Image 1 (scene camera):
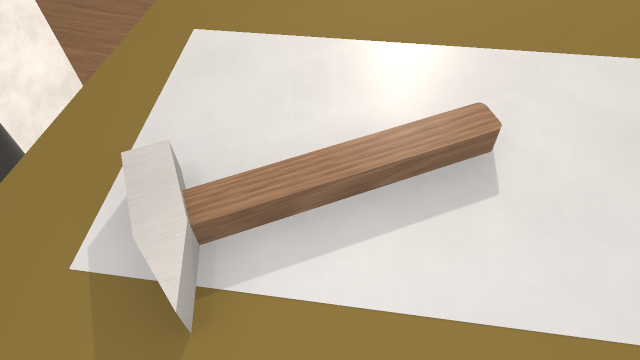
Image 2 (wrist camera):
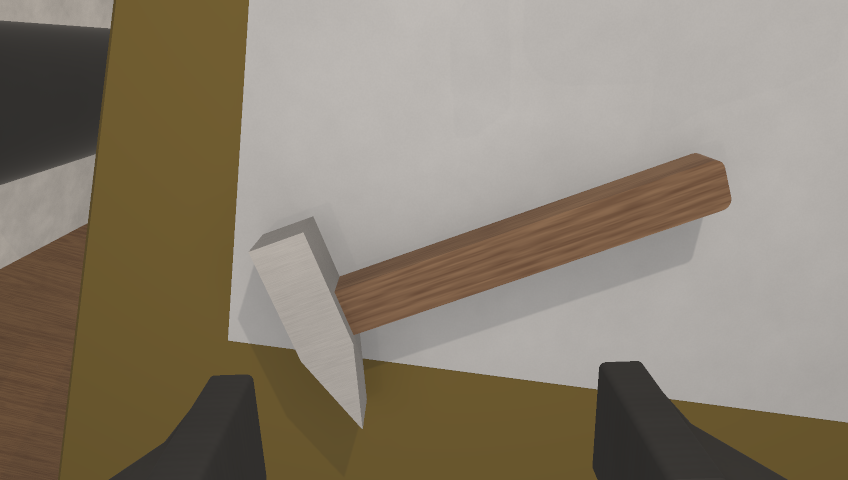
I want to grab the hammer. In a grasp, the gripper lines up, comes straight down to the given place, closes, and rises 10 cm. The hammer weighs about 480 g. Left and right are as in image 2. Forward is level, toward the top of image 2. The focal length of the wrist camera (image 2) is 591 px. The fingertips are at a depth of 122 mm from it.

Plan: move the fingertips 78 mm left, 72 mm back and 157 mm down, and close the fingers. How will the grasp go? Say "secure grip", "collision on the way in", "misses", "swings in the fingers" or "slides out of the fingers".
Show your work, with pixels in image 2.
Open fingertips: (193, 361) and (333, 357)
Their height above the table: 10 mm
Way in: a finger hits the hammer at (333, 396).
Answer: collision on the way in
